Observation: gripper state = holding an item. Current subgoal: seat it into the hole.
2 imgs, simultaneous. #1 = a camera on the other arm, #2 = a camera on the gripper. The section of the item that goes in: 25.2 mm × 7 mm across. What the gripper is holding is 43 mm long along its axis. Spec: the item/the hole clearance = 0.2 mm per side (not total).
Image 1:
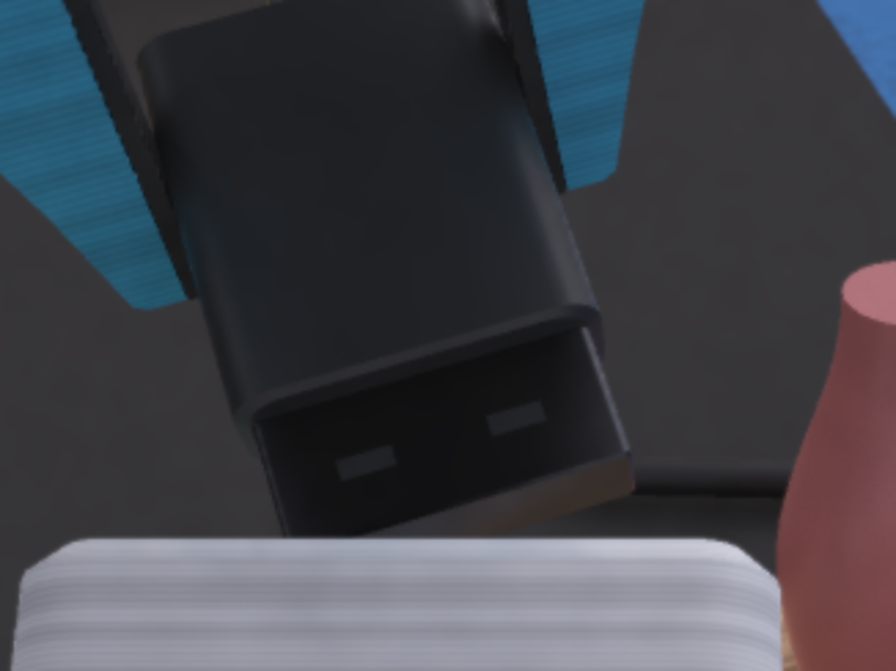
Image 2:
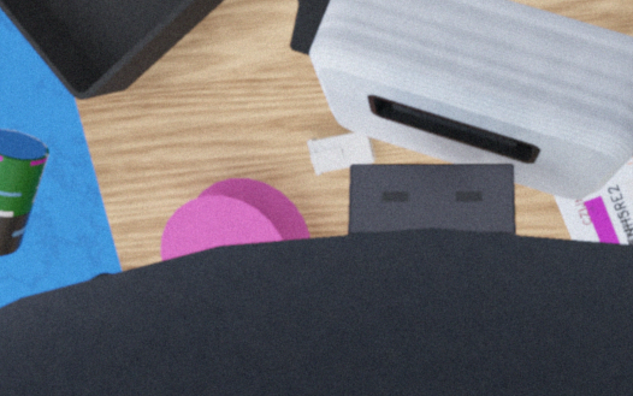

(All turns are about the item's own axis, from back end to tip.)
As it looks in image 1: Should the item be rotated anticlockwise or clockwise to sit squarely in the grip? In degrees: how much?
0.0°
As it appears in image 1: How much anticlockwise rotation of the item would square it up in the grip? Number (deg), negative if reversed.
0.0
